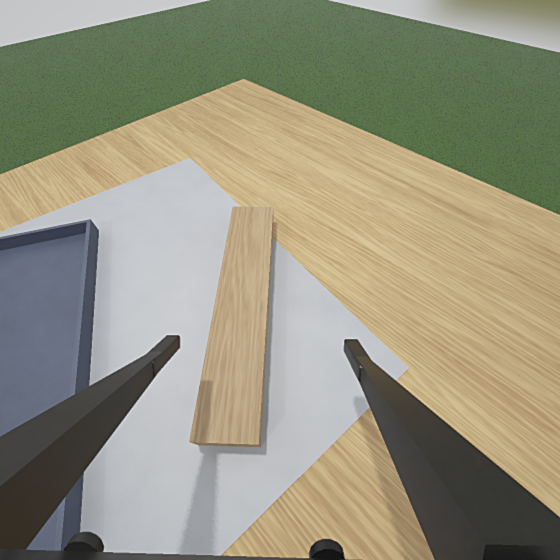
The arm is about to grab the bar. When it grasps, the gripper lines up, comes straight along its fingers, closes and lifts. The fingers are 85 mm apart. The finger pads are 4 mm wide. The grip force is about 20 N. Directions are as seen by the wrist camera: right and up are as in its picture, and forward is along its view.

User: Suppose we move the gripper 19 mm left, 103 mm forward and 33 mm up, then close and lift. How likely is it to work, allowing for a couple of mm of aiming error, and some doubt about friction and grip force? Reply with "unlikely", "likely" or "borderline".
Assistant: likely

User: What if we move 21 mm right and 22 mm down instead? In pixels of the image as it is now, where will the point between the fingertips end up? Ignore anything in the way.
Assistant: (302, 386)

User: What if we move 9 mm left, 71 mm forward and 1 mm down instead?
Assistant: (255, 323)
